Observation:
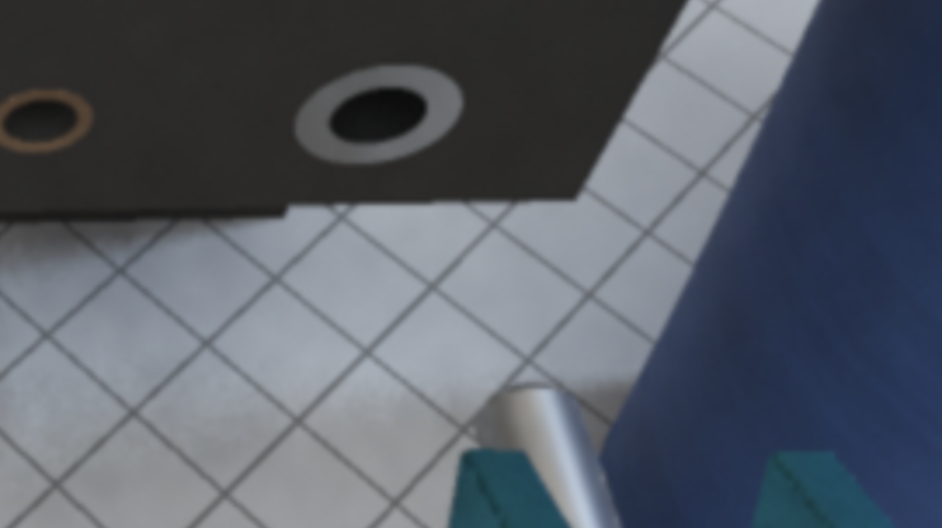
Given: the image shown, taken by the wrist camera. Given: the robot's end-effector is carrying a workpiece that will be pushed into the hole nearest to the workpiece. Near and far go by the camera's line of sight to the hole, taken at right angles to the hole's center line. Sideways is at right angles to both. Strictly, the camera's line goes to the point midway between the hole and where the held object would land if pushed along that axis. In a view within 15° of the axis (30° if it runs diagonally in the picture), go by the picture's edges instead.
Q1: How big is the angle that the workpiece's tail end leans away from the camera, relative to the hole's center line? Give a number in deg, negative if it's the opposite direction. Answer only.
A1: -2

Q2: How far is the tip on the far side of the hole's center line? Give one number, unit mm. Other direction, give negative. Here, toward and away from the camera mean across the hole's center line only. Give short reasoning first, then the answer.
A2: Tip at (521, 401), hole at (377, 115)
Gap along the axis ≈ 20.1 mm
Pushed straight in, it lands at (421, 98)
Its miss has a component of 5.5 px closer to the camera
Scale that way ≈ 9.34 px/mm
Offset = 5.5 / 9.34 = 0.6 mm
Final answer: -0.6

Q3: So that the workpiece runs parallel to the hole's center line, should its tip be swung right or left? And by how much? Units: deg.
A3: Left, 1 deg

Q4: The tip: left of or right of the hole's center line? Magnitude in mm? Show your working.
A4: Tip at (521, 401), hole at (377, 115)
Gap along the axis ≈ 20.1 mm
Pushed straight in, it lands at (421, 98)
Its miss has a component of 46.4 px right
Scale that way ≈ 17.1 px/mm
Offset = 46.4 / 17.1 = 2.7 mm
Final answer: Right, 2.7 mm

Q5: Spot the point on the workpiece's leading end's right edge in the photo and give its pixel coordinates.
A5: (558, 394)

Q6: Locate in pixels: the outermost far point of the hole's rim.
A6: (386, 141)

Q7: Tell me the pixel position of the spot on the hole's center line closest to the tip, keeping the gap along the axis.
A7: (471, 417)
